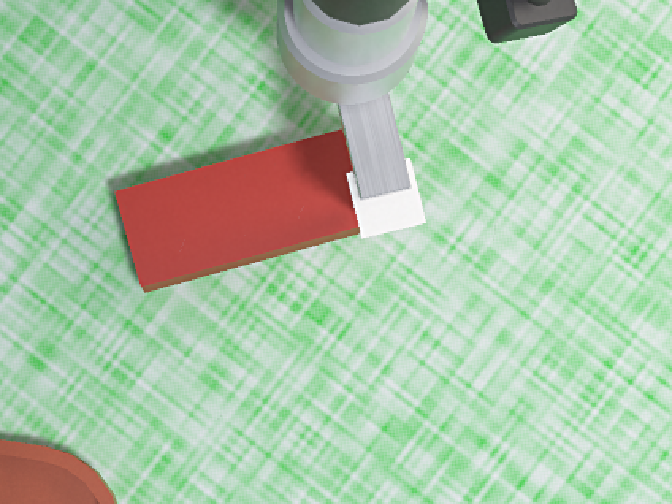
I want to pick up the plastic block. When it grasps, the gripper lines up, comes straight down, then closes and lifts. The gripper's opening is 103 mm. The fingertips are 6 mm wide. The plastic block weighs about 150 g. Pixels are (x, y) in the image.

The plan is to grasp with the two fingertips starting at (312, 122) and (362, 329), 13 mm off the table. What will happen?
It's held firmly, and lifts cleanly.
